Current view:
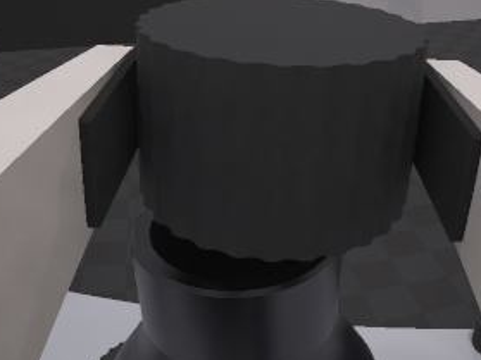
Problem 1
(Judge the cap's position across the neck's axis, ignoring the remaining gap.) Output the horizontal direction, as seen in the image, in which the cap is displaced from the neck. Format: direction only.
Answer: right
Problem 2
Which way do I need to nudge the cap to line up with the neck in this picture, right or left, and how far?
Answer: Left, 6.7 mm
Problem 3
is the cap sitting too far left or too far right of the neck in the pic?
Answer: too far right
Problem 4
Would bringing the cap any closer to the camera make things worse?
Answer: Yes
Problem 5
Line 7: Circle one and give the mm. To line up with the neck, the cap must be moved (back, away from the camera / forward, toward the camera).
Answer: Back, away from the camera, 4.1 mm
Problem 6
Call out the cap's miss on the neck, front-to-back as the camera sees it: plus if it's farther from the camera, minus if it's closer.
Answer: -4.1 mm
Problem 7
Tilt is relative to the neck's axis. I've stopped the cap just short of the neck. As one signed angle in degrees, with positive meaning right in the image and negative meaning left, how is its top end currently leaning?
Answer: 4°
